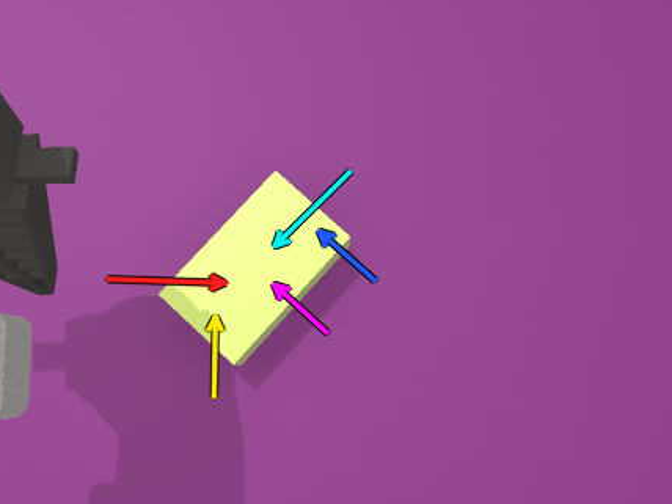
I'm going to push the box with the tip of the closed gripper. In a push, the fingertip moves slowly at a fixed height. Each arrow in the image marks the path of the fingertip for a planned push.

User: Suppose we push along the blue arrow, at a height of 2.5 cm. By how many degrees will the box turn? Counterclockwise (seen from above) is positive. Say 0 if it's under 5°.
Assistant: 22
